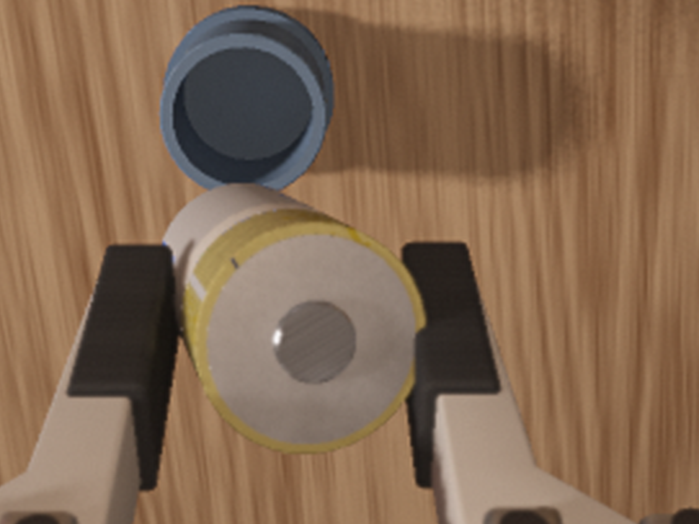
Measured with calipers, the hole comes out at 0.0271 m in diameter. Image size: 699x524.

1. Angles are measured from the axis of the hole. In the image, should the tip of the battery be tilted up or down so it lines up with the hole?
up
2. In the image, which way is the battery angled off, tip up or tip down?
Tip down
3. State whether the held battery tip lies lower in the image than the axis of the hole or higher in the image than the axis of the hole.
Lower
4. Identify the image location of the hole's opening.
(243, 118)
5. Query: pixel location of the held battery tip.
(242, 266)
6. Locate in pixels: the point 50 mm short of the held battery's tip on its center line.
(313, 340)
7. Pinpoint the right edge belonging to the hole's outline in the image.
(313, 118)
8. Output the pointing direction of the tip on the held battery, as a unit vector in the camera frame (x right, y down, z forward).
[-0.22, -0.12, 0.97]
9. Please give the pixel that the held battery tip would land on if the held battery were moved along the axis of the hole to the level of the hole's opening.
(255, 186)
